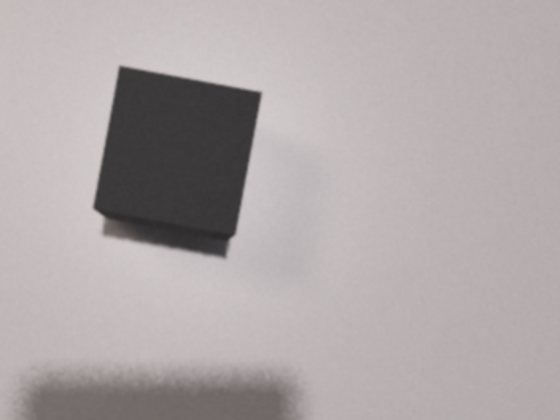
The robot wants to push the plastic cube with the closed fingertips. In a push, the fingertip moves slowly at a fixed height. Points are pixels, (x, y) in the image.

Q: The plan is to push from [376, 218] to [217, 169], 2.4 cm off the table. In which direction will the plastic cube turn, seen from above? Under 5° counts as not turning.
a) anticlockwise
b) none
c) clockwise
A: b
